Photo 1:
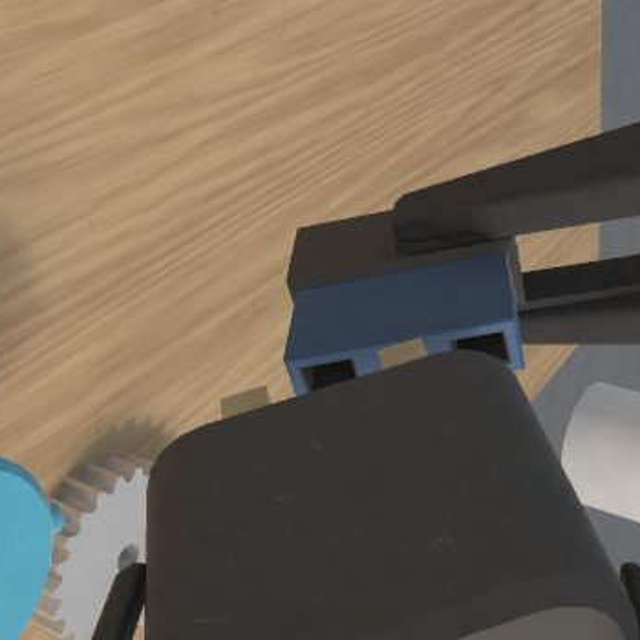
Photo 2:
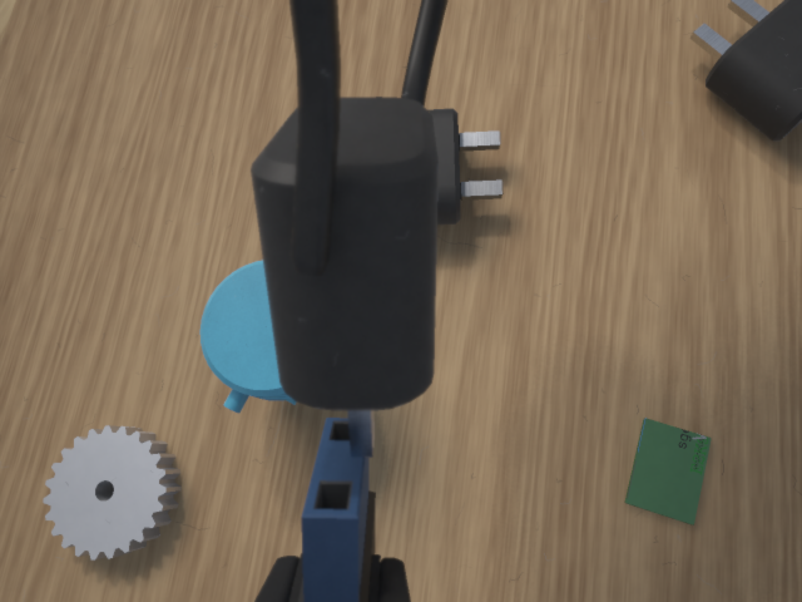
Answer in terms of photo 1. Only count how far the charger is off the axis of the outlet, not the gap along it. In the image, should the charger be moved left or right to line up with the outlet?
Right
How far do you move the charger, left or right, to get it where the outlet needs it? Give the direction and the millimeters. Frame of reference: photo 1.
11 mm right
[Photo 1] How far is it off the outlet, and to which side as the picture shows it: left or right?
11 mm to the left
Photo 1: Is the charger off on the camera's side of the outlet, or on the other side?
the camera's side
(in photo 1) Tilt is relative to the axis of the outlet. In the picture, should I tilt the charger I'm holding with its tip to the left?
No
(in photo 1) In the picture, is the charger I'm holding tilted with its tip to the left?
Yes
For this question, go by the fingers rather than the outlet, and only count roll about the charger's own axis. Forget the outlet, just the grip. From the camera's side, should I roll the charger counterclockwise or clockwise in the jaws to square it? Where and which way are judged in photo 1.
clockwise
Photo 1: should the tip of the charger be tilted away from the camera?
no
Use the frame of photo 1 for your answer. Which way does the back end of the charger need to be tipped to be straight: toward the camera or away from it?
The back end needs to be tipped away from the camera.
